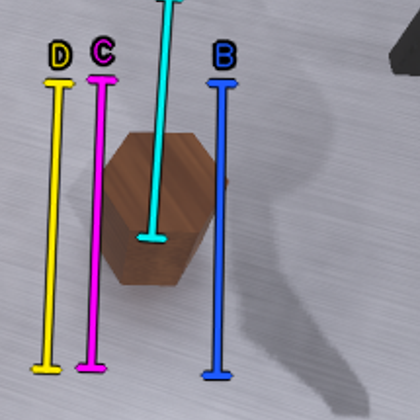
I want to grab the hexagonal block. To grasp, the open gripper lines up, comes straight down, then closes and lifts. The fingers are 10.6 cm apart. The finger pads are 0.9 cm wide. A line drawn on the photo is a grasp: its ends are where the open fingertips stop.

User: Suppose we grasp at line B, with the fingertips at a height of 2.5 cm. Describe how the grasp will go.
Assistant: It slips out as the fingers close.
